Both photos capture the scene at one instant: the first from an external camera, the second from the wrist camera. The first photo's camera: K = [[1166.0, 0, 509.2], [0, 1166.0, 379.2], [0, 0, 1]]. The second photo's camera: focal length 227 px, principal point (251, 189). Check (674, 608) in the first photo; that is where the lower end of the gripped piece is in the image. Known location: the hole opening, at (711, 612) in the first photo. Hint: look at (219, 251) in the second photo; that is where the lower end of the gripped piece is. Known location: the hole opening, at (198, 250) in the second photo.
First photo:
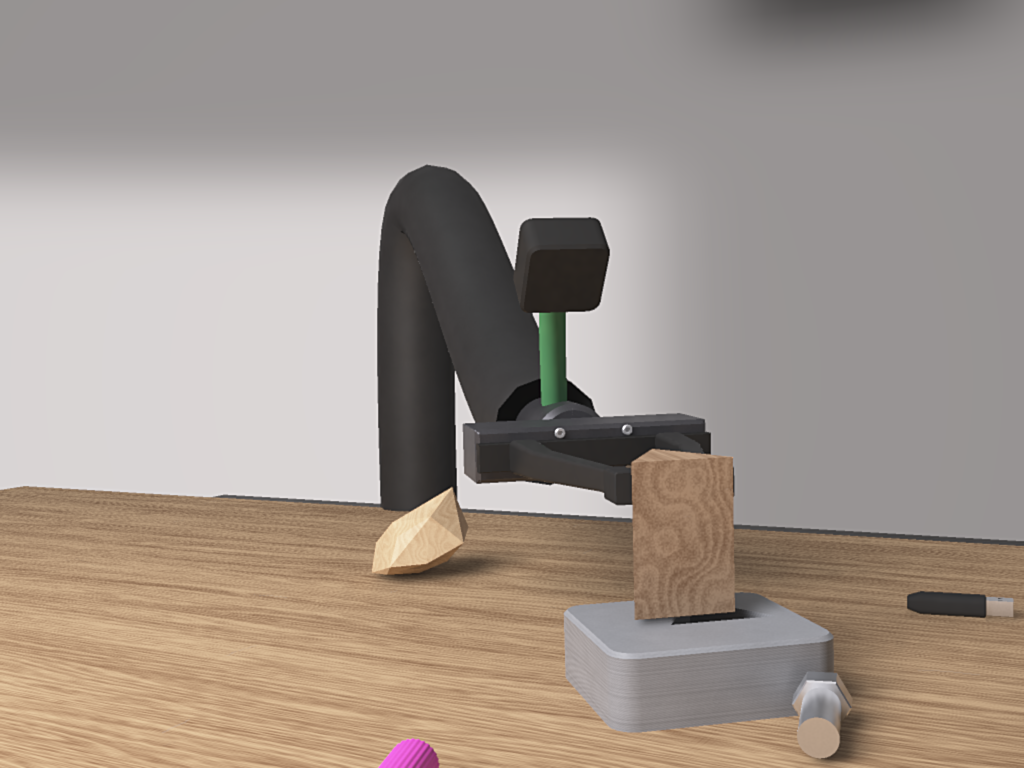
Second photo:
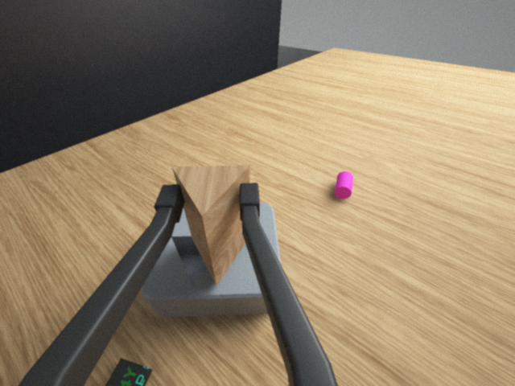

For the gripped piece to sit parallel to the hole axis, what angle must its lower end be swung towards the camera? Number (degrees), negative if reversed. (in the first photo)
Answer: 1

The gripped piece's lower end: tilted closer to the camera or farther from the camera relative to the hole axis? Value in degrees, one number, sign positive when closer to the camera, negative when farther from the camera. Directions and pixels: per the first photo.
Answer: -1

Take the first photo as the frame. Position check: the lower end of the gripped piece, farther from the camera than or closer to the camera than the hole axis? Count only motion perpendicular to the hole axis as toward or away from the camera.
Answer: Closer

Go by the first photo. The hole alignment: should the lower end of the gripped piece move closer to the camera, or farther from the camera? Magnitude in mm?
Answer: Farther, 2.7 mm
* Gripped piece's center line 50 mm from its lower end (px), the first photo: (672, 483)
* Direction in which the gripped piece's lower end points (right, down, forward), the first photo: [0.03, 1.00, 0.06]
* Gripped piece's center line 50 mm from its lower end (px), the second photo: (211, 196)
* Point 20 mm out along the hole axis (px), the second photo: (193, 232)
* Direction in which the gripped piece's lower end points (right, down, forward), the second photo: [0.00, 0.75, 0.66]
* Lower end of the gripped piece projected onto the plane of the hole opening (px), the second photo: (220, 253)
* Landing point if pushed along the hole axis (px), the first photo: (674, 614)

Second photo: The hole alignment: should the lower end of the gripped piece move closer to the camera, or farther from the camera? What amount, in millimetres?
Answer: Farther, 6.6 mm
